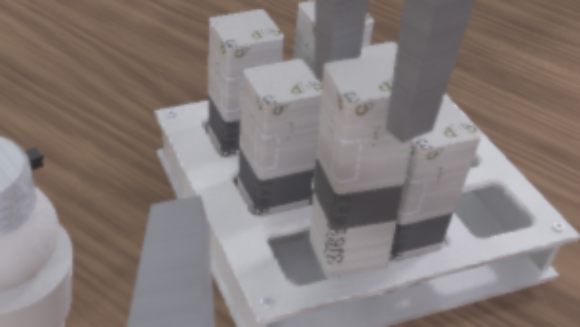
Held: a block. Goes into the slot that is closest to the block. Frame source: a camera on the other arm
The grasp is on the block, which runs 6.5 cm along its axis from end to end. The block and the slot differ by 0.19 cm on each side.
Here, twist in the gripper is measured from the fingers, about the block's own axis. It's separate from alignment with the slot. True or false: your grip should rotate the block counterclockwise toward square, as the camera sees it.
True
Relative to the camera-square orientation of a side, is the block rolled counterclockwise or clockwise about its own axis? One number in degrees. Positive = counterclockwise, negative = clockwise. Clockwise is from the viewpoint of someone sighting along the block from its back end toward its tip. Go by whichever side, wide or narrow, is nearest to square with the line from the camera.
+24
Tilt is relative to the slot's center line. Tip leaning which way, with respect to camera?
Toward the camera.
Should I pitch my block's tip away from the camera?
Yes.
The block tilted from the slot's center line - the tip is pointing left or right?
Right
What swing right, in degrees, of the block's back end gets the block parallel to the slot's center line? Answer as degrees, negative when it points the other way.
+3
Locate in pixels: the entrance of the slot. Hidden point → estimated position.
(312, 251)
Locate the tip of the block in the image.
(347, 252)
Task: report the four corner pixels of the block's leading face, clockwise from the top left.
(308, 236), (367, 227), (389, 269), (326, 279)
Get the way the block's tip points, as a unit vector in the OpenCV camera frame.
[0.04, 0.68, 0.73]
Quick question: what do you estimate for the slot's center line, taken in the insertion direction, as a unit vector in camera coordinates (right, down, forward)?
[-0.01, 0.64, 0.76]
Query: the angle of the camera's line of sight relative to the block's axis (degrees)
47 deg
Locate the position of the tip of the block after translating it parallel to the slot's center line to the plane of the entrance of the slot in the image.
(347, 255)
